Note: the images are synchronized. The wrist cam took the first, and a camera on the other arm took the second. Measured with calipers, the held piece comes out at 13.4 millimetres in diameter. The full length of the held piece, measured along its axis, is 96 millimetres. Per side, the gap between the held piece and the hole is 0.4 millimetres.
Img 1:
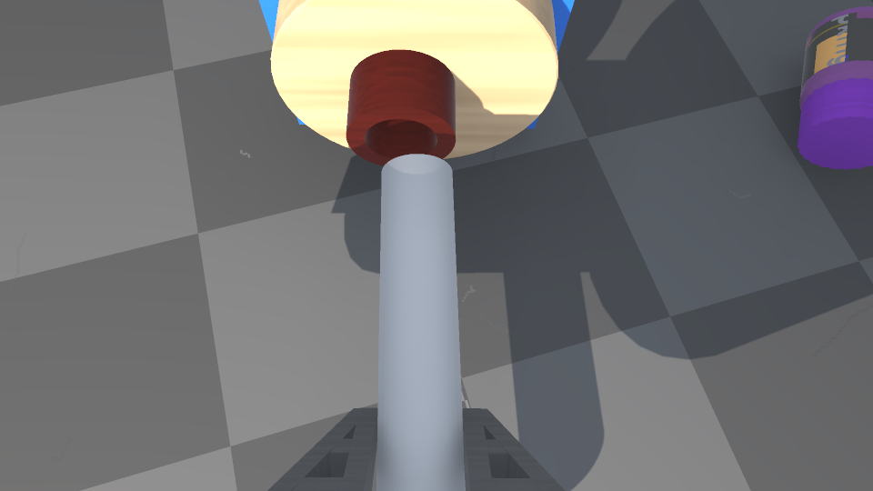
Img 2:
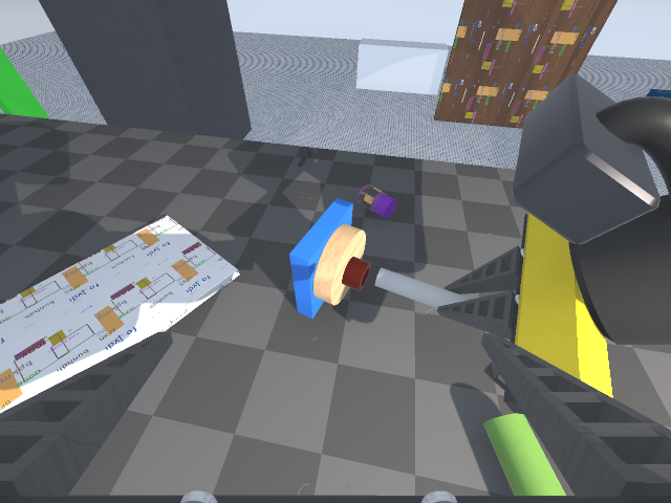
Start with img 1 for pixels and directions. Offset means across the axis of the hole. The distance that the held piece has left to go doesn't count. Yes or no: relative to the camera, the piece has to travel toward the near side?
No
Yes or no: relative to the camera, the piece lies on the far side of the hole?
No
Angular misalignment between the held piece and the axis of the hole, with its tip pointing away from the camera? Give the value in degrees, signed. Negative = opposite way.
2
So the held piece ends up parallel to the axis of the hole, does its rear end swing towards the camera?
no
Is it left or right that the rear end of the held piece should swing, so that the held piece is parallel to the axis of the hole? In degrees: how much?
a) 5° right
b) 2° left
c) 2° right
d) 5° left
b
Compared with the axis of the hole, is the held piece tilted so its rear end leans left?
no
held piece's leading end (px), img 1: (417, 173)
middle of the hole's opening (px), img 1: (401, 140)
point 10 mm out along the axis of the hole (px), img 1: (399, 184)
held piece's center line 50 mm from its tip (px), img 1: (420, 452)
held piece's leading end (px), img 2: (378, 276)
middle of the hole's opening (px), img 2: (365, 277)
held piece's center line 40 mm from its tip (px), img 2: (435, 297)
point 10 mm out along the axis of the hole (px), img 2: (378, 282)
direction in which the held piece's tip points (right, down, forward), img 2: [-0.90, -0.31, 0.30]
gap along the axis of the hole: 8.5 mm
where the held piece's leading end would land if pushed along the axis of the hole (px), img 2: (367, 272)
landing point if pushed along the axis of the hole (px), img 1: (417, 135)
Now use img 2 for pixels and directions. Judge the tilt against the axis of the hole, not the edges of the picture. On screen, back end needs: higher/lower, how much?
Lower, 2°
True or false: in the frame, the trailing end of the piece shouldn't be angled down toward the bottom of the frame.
False
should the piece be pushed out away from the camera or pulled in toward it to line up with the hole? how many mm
pulled in toward the camera, 0.7 mm
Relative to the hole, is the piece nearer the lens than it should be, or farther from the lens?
Farther
